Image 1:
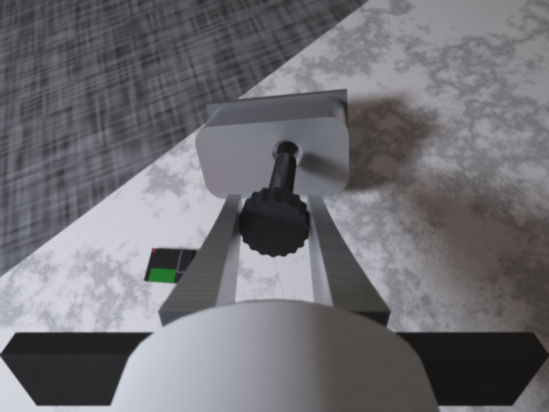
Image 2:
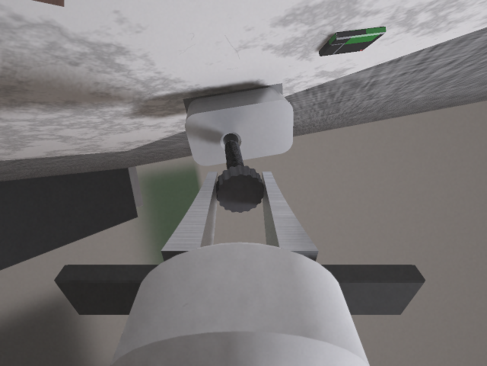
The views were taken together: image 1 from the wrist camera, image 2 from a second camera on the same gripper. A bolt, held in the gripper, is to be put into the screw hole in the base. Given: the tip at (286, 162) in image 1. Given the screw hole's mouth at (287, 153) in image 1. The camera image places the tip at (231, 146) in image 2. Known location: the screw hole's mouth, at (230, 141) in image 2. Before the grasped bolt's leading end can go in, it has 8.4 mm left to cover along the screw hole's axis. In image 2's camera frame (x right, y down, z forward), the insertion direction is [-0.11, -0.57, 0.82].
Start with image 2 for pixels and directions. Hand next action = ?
It's lined up and straight, so push it straight in.
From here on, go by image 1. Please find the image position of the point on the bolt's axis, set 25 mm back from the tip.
(280, 189)
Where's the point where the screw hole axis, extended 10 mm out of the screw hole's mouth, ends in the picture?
(285, 162)
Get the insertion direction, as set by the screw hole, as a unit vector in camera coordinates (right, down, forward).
[0.11, -0.54, 0.83]
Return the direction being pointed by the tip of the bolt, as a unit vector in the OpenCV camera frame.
[0.11, -0.54, 0.83]
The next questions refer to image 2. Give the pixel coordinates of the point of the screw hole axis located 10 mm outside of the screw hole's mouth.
(232, 148)
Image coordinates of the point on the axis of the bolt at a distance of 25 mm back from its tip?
(235, 166)
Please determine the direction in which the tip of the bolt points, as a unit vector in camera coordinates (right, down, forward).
[-0.11, -0.57, 0.82]
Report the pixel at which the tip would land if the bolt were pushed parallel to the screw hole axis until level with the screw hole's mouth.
(230, 141)
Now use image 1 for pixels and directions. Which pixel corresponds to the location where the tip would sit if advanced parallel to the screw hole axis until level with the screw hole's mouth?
(287, 154)
